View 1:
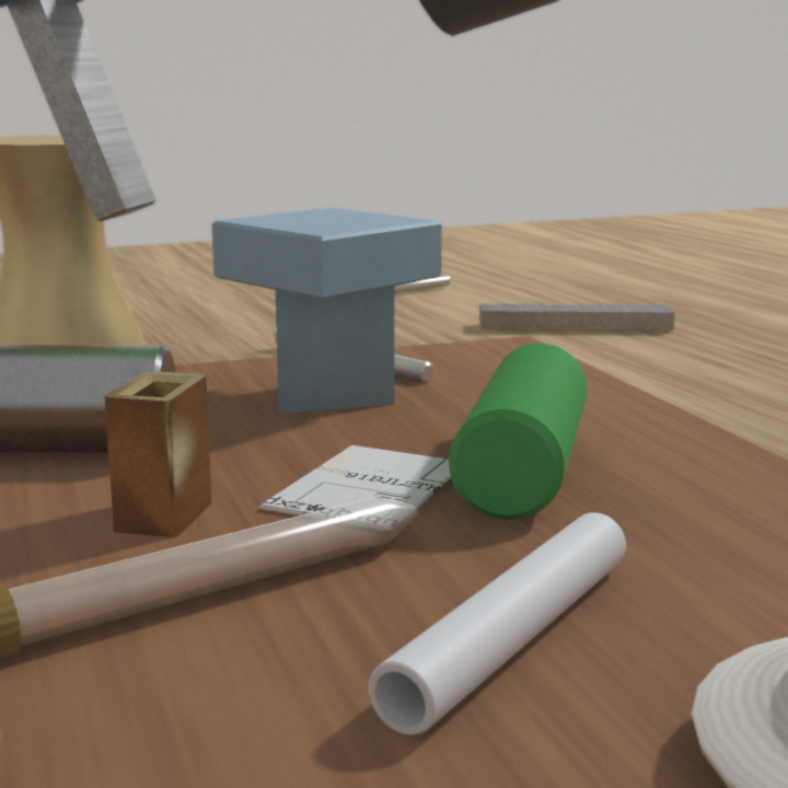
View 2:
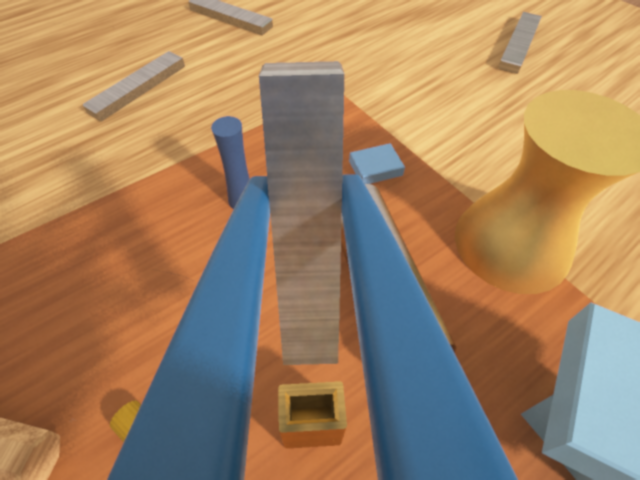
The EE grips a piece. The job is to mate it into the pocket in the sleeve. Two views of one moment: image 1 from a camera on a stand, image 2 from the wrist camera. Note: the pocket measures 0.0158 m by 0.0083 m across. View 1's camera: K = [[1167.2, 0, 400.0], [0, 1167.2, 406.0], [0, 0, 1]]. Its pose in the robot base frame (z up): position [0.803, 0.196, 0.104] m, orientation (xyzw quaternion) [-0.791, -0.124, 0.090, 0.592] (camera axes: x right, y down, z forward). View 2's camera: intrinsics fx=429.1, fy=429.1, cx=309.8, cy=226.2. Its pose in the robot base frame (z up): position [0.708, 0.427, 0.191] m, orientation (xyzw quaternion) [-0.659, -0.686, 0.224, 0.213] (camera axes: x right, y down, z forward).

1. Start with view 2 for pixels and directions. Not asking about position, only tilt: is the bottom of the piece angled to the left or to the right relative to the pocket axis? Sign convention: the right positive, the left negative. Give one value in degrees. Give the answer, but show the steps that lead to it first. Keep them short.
Bottom at [310, 355]
50 mm back along its center line: [305, 201]
If it were straight, that would be at [309, 263]
The difference has a component of 4.5 px to the left
At about 4.92 px/mm, that's 4.5 / 4.92 = 0.9 mm
Its top leans asin(0.9 / 50) = 1° that way, so its bottom points to the right
Answer: 1
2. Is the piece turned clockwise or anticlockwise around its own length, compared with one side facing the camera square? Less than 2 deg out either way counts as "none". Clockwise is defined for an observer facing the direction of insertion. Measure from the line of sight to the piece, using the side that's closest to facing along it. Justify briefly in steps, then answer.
Across its bottom, its midline runs from [286, 355] to [334, 354]
Square to the camera, that would run from [286, 355] to [334, 354]
So it's rolled about 0°
Answer: none
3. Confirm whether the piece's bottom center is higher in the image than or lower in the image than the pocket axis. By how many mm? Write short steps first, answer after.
Bottom at [310, 355], pocket at [311, 406]
Gap along the axis ≈ 39.4 mm
Pushed straight in, it lands at [310, 393]
Its miss has a component of 13.0 px toward the top of the picture
Scale that way ≈ 2.96 px/mm
Offset = 13.0 / 2.96 = 4.4 mm
Answer: 4.4 mm higher
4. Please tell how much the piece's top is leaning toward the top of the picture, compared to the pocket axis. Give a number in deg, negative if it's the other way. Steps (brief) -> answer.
Bottom at [310, 355]
50 mm back along its center line: [305, 201]
If it were straight, that would be at [309, 263]
The difference has a component of 71.2 px toward the top of the picture
At about 4.0 px/mm, that's 71.2 / 4.0 = 17.8 mm
Its top leans asin(17.8 / 50) = 21° that way, so its bottom points toward the bottom of the picture
Answer: 21
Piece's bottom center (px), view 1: [128, 212]
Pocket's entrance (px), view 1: [156, 385]
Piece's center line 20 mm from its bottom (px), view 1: [92, 125]
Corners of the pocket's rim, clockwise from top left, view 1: [125, 393], [154, 375], [186, 377], [159, 395]
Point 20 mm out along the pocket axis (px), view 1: [151, 299]
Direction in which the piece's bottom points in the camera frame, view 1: [0.34, 0.92, 0.19]
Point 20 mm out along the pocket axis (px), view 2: [311, 390]
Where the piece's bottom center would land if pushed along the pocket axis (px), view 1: [138, 384]
